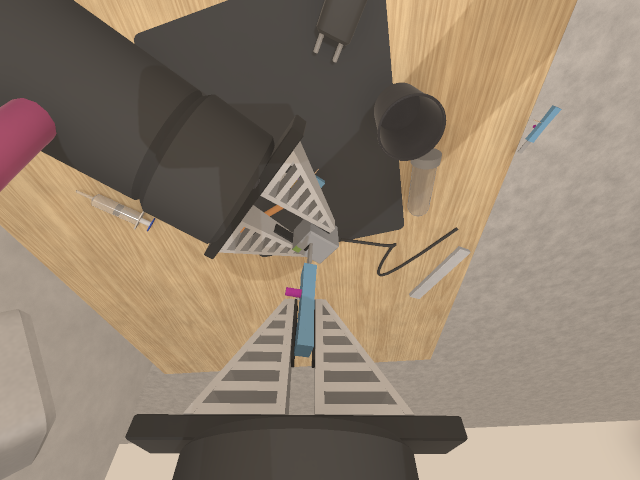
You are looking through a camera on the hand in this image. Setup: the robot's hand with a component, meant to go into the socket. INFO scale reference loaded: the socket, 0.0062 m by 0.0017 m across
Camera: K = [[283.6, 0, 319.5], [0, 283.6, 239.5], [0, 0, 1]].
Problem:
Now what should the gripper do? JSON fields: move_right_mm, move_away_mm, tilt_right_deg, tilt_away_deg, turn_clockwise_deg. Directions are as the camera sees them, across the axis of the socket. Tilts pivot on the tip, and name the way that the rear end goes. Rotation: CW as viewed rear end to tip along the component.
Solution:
{"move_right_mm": -1.3, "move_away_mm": 9.9, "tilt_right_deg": 2, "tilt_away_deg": 1, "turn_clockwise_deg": 24}
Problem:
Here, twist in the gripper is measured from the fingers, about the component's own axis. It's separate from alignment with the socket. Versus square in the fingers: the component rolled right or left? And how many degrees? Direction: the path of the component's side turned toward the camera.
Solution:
Can't tell exactly from this view: somewhere between 4° right and 34° right. I'd look again from closer, or from another side.
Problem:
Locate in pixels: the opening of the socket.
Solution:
[307, 247]
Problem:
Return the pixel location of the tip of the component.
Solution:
[310, 247]
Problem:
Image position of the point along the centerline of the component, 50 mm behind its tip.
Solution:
[303, 341]
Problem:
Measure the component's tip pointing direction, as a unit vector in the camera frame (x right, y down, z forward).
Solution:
[0.02, -0.66, 0.75]
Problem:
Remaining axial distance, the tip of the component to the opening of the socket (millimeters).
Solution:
10.0 mm
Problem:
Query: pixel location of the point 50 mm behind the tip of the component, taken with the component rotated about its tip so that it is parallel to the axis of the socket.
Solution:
[308, 343]
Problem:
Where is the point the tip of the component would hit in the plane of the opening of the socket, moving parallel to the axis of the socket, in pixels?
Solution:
[310, 233]
